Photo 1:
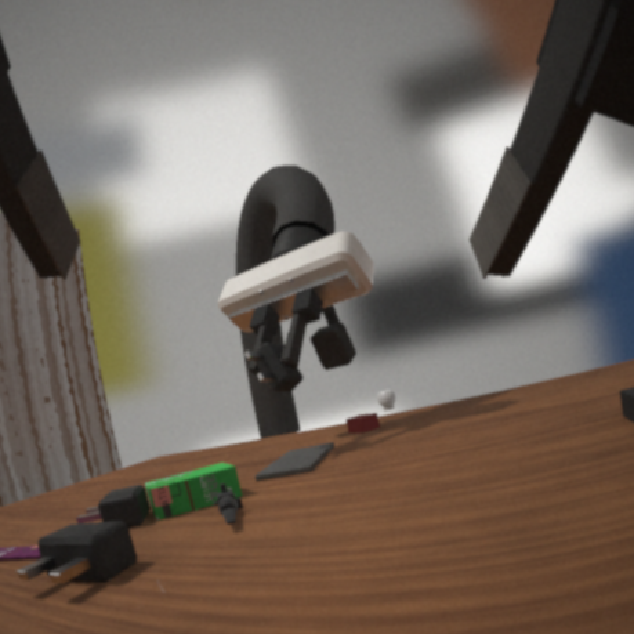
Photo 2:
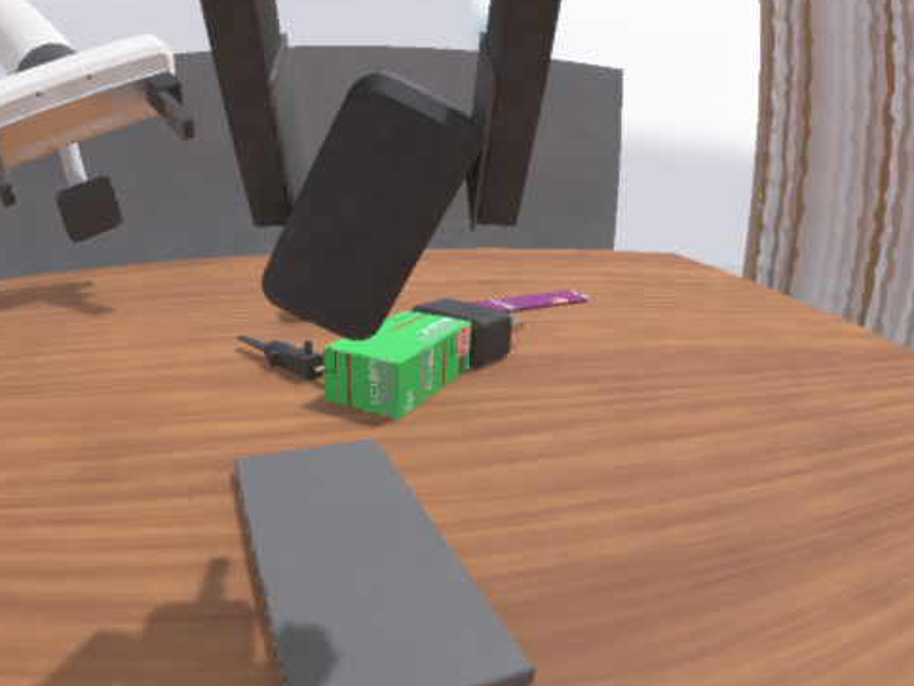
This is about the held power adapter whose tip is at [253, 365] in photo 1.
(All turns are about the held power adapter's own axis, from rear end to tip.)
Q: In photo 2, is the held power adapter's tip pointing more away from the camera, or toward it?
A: away
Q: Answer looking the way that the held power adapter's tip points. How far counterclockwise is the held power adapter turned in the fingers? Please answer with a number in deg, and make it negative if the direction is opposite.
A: -27
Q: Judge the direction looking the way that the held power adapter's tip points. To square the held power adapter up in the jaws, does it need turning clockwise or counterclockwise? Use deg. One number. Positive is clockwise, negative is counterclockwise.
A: -27
